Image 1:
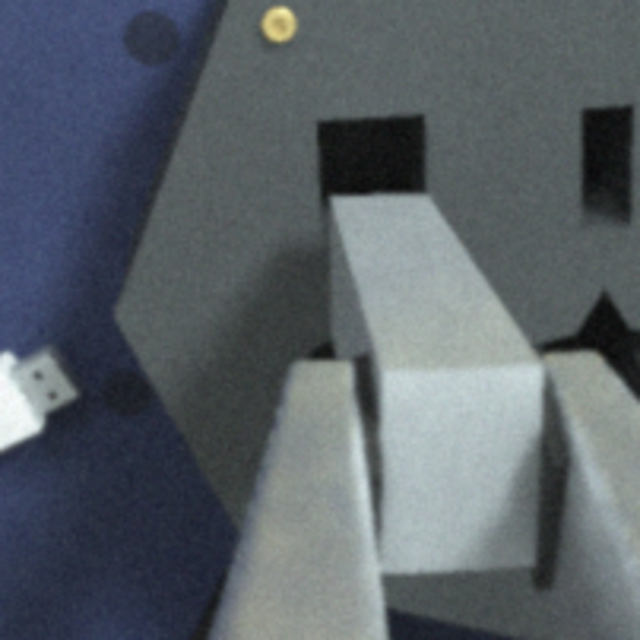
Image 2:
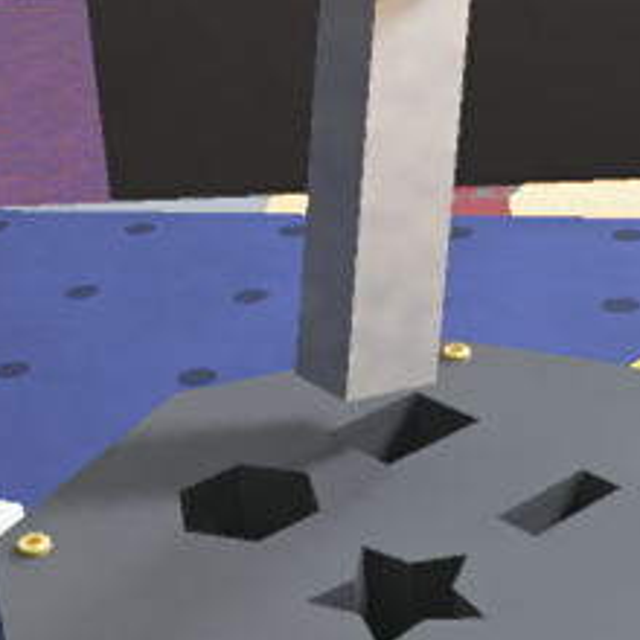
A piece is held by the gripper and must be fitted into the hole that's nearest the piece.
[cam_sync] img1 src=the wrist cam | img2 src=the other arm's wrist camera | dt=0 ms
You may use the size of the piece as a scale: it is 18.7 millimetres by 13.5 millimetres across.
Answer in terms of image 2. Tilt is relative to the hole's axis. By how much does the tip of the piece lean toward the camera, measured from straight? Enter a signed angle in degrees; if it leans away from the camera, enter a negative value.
6°

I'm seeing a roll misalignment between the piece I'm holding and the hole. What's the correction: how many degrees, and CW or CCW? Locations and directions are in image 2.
2° CCW

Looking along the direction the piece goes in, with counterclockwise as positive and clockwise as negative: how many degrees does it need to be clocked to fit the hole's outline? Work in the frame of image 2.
2°

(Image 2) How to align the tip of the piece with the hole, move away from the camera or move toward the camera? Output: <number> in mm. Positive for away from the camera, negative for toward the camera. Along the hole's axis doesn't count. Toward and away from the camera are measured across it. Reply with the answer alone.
4

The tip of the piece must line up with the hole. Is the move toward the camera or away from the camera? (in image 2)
Away

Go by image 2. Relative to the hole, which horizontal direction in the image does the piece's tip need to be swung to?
Right

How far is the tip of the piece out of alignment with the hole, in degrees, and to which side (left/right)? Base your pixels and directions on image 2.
8 degrees, left
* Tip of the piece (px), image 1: [378, 260]
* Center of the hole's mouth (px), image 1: [373, 185]
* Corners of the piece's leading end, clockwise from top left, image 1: [330, 196], [427, 194], [426, 323], [330, 325]
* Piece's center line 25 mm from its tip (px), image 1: [396, 305]
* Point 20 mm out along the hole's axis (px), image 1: [384, 236]
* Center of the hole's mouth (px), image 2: [402, 426]
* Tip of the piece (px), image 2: [365, 378]
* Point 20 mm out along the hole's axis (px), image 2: [395, 317]
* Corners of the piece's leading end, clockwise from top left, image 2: [294, 374], [383, 356], [435, 382], [346, 401]
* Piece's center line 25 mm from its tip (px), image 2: [376, 230]
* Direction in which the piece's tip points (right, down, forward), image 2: [-0.06, 0.98, 0.20]
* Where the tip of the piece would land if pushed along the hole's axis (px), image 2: [370, 441]
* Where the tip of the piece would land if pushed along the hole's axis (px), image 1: [372, 230]

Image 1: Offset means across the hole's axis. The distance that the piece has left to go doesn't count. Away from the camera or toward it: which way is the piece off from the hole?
away

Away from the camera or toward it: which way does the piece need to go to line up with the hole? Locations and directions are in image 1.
toward
